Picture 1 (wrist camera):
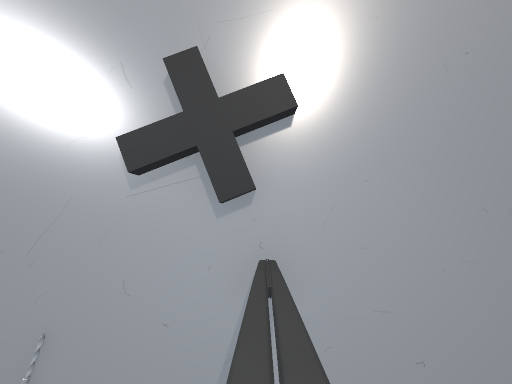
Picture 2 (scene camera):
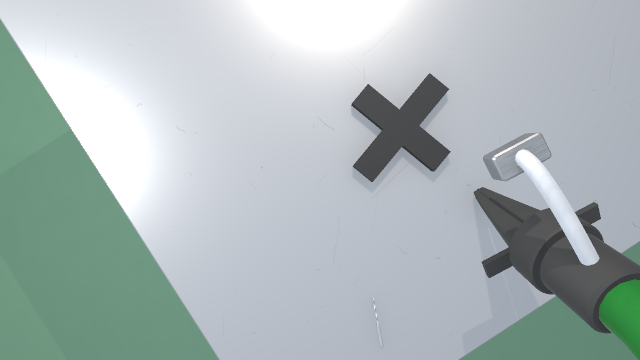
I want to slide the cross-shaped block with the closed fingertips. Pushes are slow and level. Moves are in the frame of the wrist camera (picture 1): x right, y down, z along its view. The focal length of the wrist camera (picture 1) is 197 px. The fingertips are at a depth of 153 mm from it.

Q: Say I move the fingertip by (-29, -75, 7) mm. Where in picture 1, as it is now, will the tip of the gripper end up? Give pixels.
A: (230, 168)

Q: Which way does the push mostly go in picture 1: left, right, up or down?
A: up

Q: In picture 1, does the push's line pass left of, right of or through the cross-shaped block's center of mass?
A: Through it

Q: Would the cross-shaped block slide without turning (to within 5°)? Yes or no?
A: Yes

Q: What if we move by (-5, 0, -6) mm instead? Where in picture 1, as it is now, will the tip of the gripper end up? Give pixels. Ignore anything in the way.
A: (260, 267)

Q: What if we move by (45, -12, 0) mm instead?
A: (325, 248)
